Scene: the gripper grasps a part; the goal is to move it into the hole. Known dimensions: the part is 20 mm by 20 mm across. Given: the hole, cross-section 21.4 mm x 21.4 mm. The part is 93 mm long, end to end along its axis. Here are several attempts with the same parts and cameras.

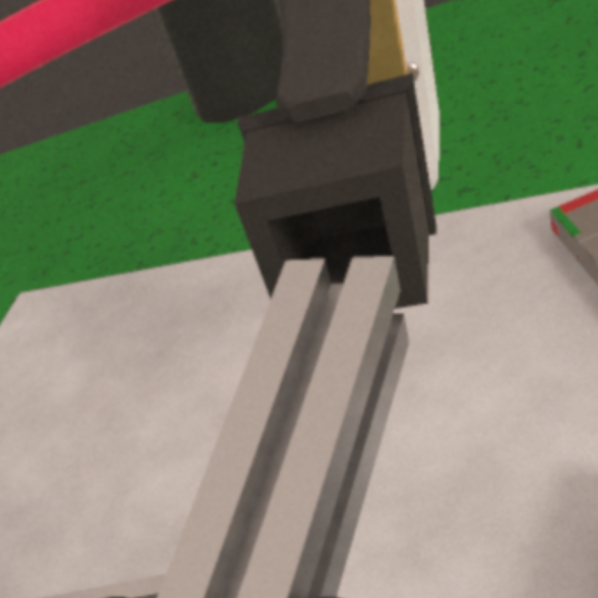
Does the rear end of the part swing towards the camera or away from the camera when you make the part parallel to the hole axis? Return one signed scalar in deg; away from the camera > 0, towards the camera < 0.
-2

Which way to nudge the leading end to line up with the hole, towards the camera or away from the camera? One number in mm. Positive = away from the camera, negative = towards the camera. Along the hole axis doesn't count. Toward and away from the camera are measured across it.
+0.9

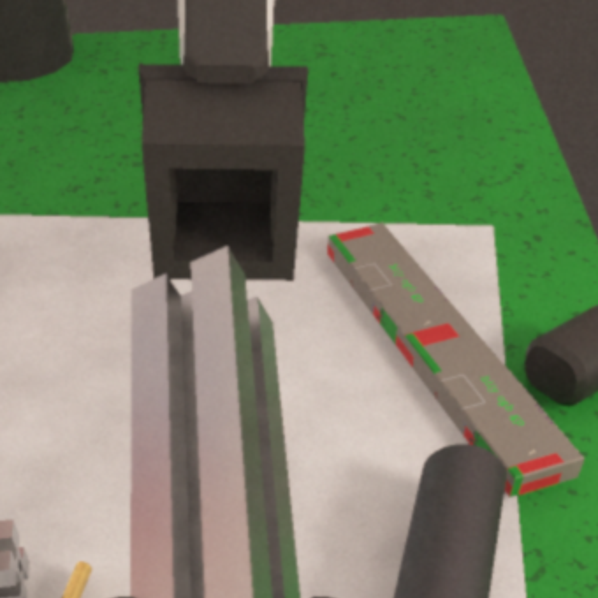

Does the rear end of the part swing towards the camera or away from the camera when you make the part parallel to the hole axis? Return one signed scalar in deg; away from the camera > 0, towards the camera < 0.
-1

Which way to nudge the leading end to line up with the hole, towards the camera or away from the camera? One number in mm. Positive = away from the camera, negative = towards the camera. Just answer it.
+0.1

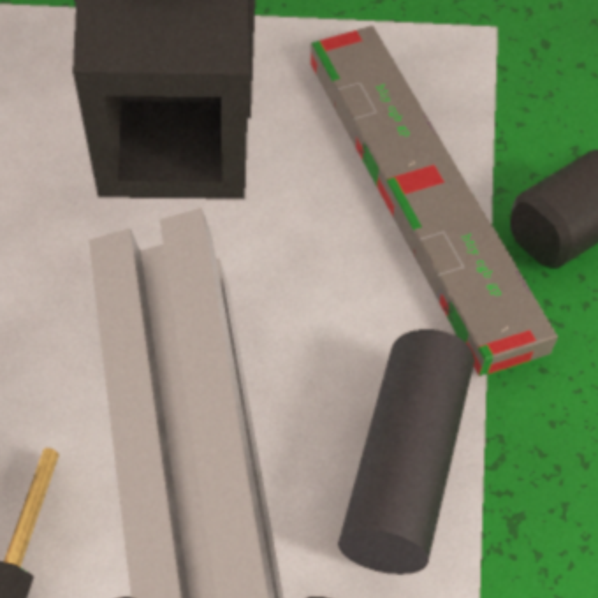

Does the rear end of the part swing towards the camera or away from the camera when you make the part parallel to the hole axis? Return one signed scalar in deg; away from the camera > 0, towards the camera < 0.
+5

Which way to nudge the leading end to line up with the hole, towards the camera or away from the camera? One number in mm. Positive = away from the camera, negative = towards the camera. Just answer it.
+6.1

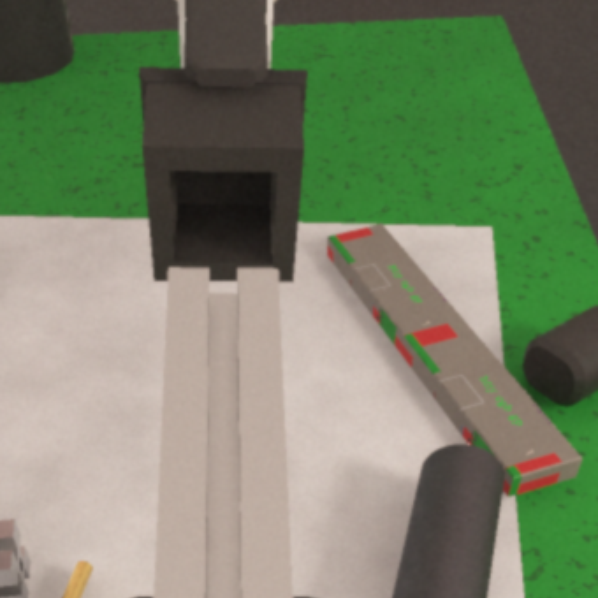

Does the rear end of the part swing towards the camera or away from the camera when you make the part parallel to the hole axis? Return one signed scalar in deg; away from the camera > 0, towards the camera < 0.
0

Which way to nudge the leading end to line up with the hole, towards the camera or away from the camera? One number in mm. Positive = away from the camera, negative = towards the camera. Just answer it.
0.0
